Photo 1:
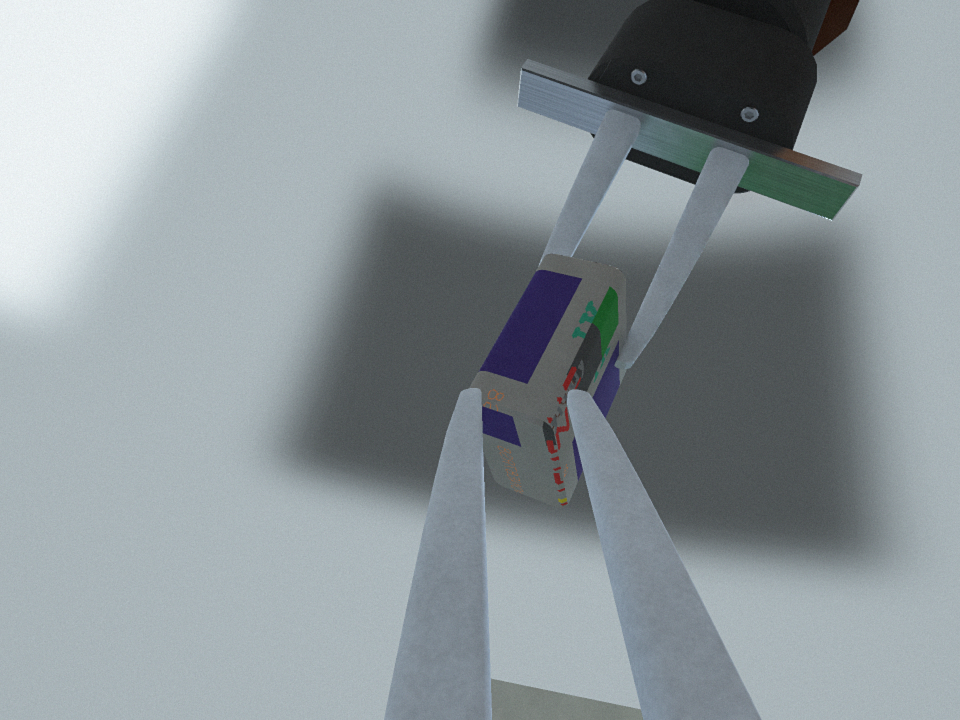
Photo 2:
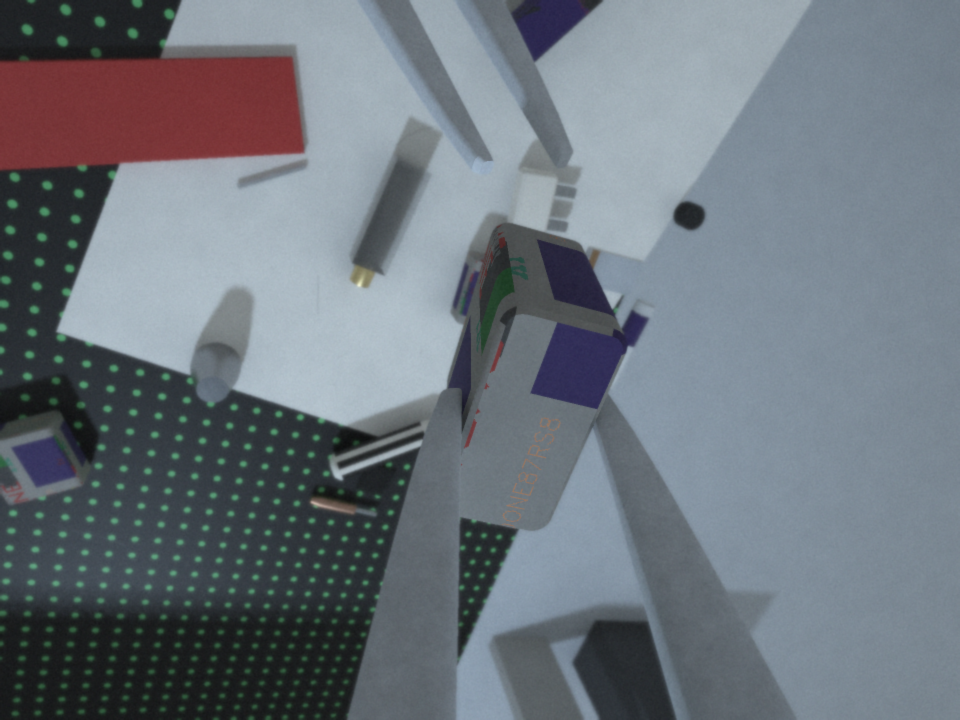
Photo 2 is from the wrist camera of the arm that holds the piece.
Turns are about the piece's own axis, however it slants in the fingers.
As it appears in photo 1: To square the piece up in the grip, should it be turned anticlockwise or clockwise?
Clockwise
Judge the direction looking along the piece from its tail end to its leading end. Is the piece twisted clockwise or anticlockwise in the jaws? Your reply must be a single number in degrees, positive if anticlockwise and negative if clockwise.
-14
